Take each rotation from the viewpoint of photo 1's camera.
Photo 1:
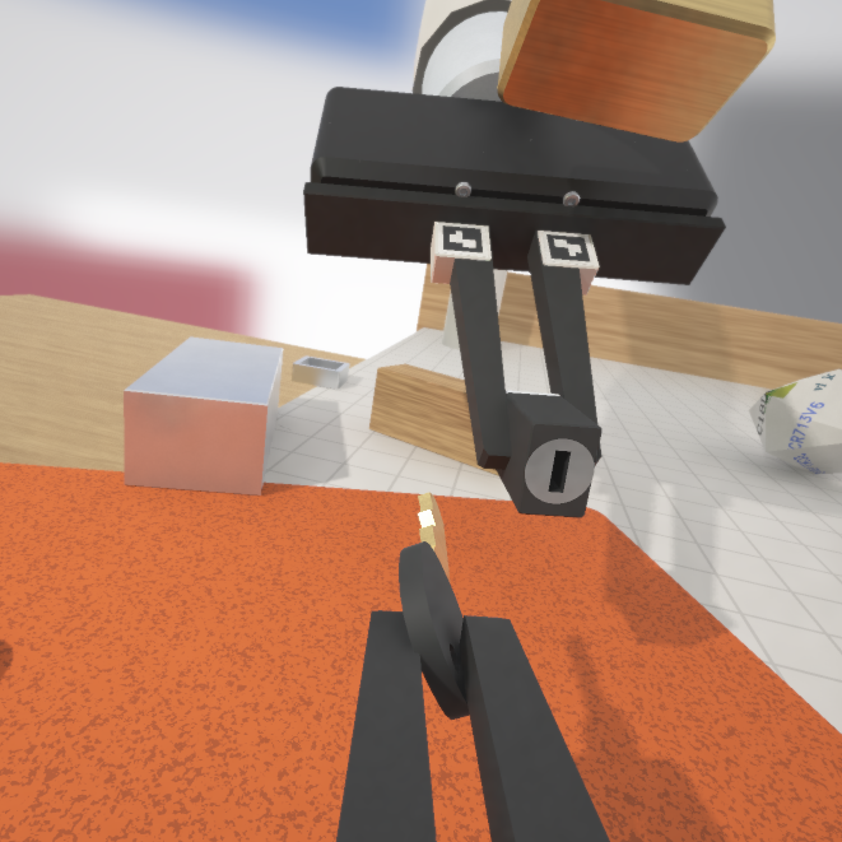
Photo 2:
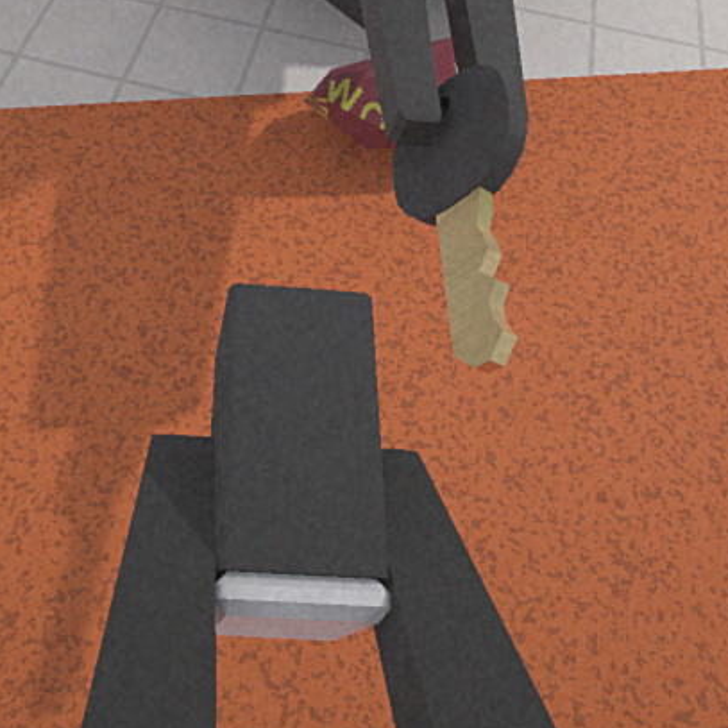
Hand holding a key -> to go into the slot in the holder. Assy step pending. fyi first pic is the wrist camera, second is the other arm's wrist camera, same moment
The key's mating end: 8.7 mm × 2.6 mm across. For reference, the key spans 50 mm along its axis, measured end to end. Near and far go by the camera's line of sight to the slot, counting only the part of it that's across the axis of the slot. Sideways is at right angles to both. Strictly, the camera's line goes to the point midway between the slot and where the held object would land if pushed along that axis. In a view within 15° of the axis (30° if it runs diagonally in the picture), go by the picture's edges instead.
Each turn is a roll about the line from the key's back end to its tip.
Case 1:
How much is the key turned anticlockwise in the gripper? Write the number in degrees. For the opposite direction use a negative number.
27
